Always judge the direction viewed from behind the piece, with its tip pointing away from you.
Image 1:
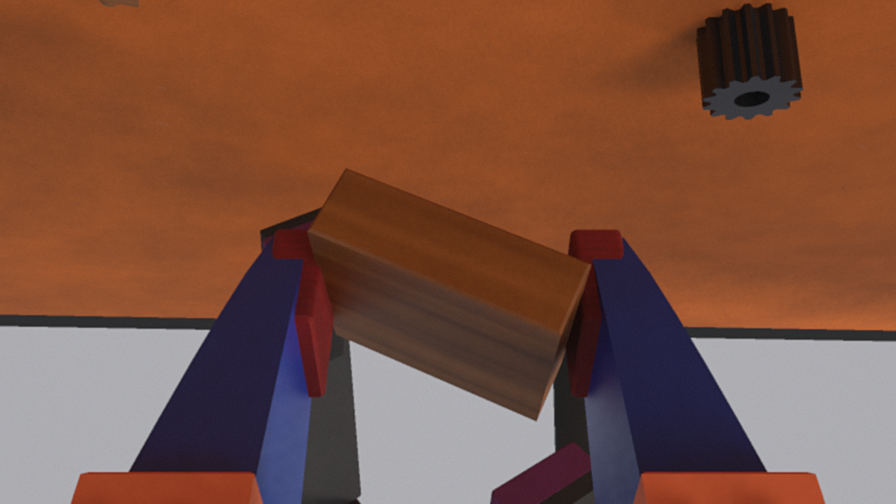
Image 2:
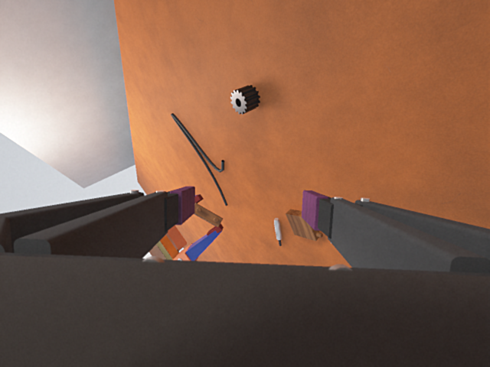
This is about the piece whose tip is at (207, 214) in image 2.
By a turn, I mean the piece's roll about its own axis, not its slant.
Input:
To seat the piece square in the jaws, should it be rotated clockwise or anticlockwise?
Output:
anticlockwise

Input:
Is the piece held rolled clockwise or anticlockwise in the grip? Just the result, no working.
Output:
clockwise
